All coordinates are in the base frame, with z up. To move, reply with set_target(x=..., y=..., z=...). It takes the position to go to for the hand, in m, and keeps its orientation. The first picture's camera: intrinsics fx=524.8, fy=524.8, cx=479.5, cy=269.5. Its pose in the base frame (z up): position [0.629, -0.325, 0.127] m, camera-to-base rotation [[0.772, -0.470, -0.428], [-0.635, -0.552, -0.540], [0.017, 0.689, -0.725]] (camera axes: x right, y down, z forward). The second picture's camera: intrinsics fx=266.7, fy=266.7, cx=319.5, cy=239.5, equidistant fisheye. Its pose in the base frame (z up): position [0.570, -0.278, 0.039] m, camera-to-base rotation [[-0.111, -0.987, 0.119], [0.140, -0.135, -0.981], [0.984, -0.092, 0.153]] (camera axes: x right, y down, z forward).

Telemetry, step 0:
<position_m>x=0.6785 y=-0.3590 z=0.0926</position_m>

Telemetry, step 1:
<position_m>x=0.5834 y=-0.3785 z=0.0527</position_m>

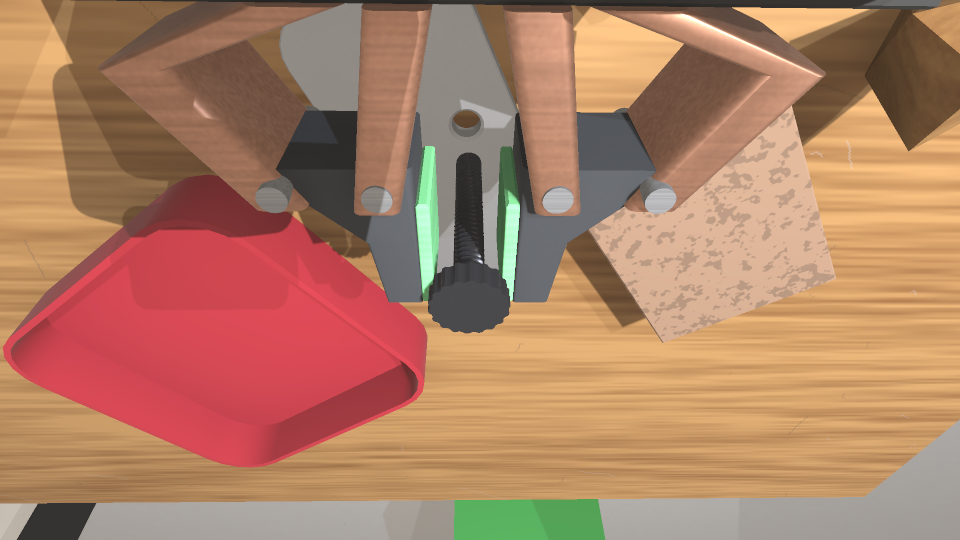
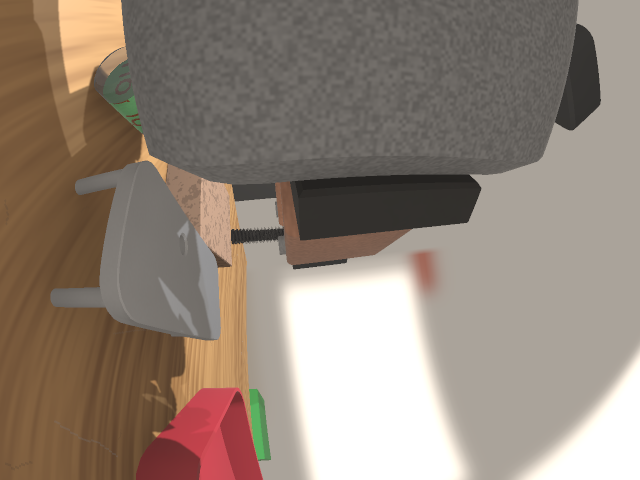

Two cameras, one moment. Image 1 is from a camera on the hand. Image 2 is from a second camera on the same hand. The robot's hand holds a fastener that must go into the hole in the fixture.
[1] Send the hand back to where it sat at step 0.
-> set_target(x=0.6785, y=-0.3590, z=0.0926)

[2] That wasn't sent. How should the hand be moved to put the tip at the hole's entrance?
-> set_target(x=0.5823, y=-0.3789, z=0.0333)
